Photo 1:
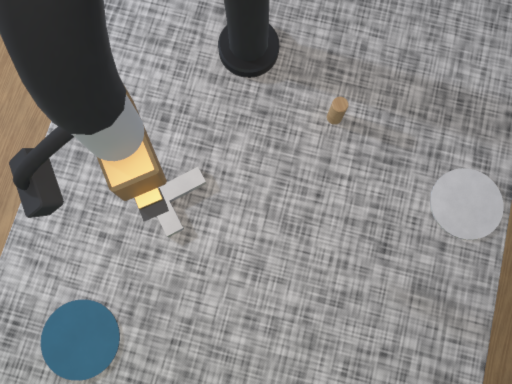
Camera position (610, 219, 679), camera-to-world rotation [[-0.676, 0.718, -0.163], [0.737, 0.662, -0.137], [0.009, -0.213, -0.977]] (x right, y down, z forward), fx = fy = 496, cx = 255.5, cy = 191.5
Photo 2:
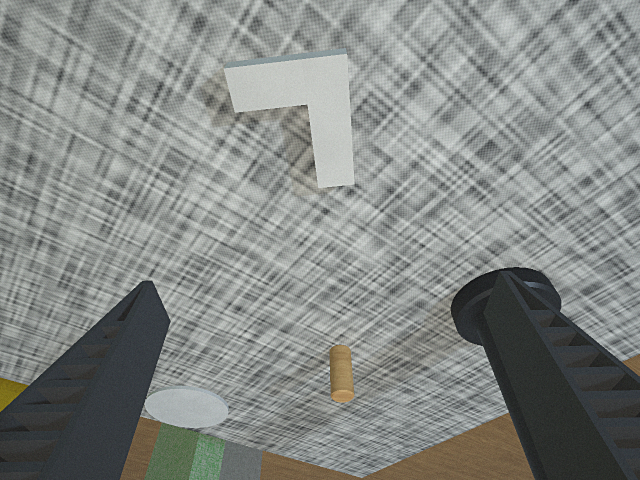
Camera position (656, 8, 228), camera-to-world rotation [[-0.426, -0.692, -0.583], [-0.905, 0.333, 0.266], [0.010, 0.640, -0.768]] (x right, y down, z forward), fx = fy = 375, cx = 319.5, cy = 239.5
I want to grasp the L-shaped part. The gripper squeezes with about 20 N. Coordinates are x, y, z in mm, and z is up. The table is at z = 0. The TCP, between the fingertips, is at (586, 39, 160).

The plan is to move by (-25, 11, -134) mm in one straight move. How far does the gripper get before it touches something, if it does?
All the way

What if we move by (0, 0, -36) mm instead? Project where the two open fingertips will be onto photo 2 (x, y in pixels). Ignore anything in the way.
(194, 222) and (453, 214)

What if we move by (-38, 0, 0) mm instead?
(239, 371) and (509, 364)
